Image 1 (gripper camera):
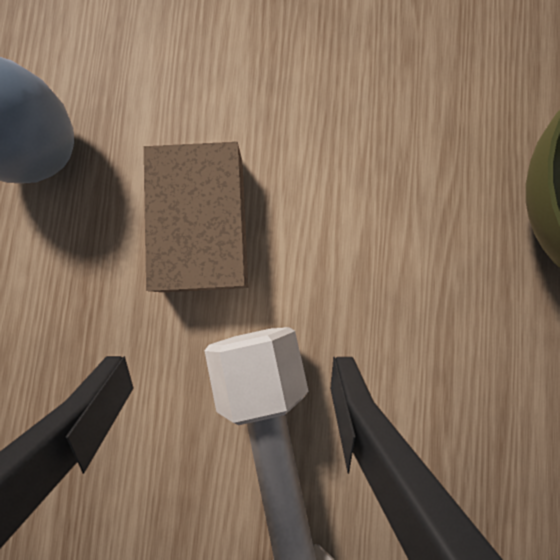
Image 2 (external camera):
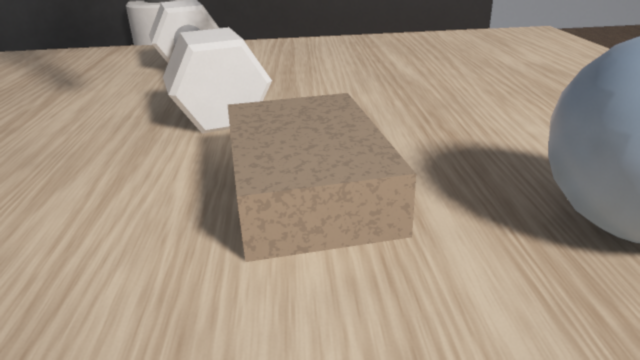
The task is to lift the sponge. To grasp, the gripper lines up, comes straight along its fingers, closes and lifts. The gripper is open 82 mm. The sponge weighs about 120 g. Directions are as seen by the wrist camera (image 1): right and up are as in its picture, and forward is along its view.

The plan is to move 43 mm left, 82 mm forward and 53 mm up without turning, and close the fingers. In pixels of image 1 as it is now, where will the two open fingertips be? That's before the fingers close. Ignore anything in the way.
[126, 257] and [246, 258]

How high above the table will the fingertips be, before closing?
11 mm

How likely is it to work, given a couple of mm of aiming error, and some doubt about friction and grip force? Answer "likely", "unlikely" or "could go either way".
could go either way

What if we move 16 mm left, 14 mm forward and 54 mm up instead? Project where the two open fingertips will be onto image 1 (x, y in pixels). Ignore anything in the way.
[111, 244] and [291, 245]

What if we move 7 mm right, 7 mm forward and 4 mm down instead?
[154, 376] and [345, 376]

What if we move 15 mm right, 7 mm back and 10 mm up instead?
[159, 350] and [373, 350]

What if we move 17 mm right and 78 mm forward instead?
[213, 336] and [336, 336]

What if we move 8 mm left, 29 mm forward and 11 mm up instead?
[143, 333] and [306, 333]

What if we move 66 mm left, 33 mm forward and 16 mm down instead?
[33, 383] and [192, 384]

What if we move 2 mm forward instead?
[132, 371] and [330, 371]

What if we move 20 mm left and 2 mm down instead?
[81, 377] and [283, 377]
